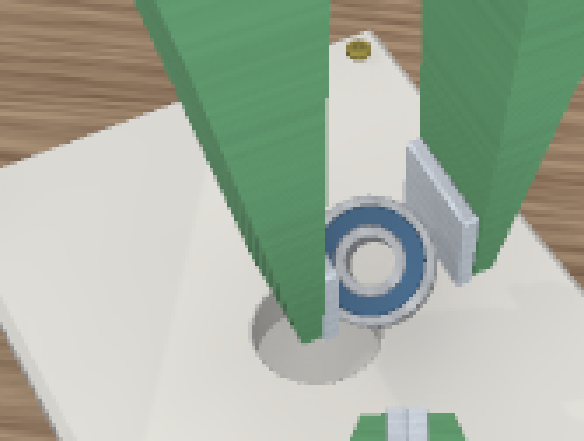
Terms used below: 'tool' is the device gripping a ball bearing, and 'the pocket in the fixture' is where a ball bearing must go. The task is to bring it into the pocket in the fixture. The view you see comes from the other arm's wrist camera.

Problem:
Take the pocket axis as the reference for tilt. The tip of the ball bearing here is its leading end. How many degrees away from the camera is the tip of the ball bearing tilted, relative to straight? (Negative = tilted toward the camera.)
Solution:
33°
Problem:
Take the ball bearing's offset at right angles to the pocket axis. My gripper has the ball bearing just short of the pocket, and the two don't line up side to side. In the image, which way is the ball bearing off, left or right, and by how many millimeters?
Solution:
Right, 8 mm
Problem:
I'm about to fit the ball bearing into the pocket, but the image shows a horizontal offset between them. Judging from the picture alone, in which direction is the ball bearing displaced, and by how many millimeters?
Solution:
Right, 8 mm.
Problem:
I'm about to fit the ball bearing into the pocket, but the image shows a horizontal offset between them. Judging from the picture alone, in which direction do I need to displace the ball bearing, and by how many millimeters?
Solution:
Left, 8 mm.
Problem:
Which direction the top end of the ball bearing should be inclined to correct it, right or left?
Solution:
It should be inclined to the right.
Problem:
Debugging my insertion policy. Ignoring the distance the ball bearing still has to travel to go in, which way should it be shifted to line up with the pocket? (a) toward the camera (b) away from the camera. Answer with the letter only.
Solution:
a
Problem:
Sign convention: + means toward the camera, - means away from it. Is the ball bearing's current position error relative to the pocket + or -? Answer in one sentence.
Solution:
The error is -.
